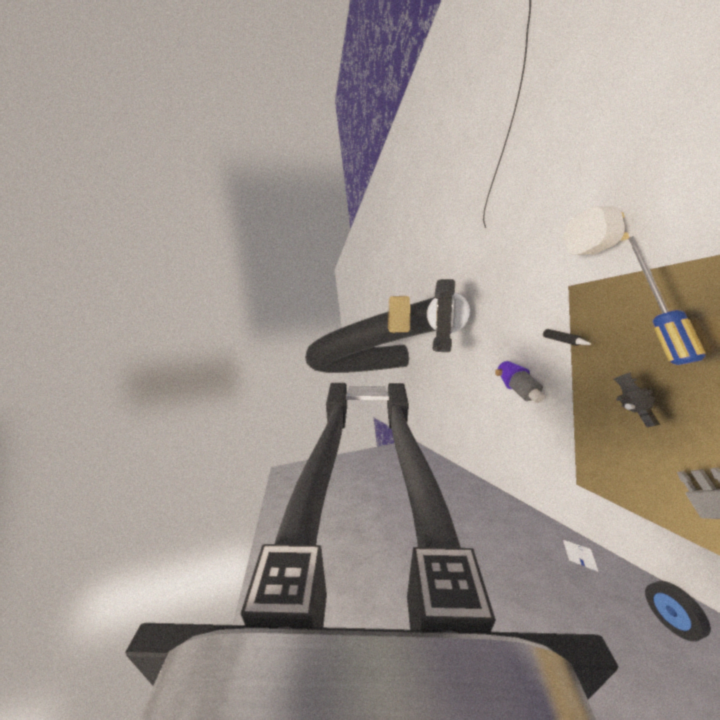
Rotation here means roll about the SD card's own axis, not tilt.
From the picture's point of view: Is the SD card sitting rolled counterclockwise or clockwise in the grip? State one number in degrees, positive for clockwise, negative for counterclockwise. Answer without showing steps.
0.0
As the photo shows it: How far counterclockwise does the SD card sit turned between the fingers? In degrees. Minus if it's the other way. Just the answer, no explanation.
0.0
